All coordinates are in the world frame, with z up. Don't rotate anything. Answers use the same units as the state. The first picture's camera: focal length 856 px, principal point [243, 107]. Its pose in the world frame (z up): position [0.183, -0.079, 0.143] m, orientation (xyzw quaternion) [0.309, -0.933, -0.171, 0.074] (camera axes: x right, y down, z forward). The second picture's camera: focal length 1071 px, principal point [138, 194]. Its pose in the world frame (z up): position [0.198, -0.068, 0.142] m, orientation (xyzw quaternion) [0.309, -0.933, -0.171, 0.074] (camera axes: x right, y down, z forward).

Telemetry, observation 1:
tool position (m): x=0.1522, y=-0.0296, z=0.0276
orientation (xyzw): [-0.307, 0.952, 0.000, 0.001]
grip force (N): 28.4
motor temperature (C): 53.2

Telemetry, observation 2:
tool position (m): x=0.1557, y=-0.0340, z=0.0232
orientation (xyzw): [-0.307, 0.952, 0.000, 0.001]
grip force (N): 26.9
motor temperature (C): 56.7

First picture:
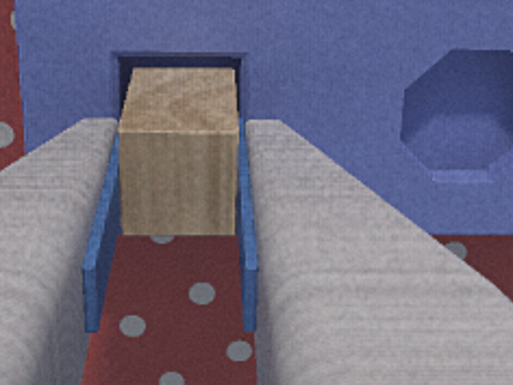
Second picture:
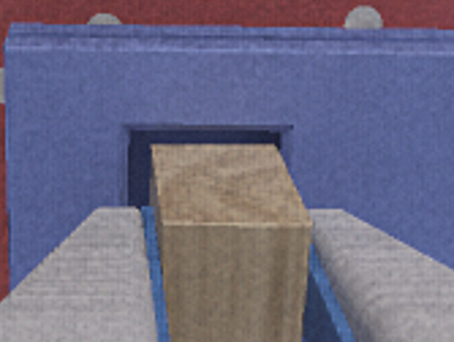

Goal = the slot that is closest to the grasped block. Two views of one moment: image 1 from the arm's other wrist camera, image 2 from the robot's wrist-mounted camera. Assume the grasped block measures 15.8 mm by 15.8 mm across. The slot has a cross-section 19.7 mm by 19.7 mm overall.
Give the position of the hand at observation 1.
x=0.1522, y=-0.0296, z=0.0276

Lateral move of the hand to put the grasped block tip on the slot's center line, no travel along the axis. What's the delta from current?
x=0.0002, y=0.0012, z=0.0000

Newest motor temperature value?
56.7 C
